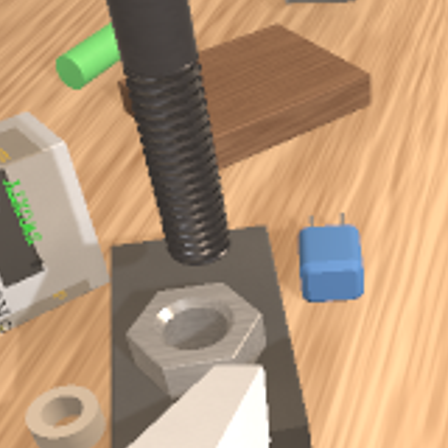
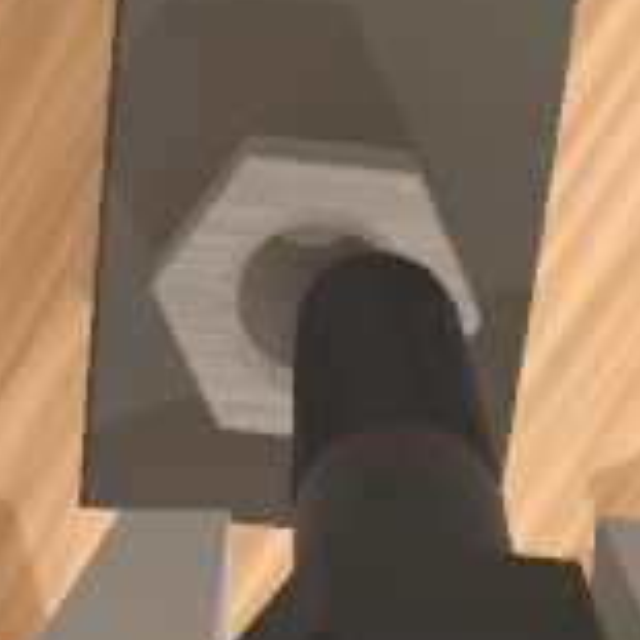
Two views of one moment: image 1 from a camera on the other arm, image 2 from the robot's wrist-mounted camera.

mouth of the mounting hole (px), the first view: (194, 322)
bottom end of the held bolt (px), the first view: (200, 247)
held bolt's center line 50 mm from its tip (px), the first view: (156, 40)
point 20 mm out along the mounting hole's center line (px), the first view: (179, 260)
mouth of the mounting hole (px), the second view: (316, 304)
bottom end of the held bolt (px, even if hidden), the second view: (377, 327)
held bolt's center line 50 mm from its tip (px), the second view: (400, 540)
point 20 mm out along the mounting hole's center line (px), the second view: (317, 365)
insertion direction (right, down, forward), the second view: [0.06, -0.48, 0.87]
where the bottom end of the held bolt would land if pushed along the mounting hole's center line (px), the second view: (370, 270)
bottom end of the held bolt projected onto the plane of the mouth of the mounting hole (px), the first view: (213, 308)
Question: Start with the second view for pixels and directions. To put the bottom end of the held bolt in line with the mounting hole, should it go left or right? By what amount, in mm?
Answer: left, 6.0 mm
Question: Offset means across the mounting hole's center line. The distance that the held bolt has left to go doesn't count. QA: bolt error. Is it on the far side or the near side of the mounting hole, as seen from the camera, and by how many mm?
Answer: Near side, 3.4 mm
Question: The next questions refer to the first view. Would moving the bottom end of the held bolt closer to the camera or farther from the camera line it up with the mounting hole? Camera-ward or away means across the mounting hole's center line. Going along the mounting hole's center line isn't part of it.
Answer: closer
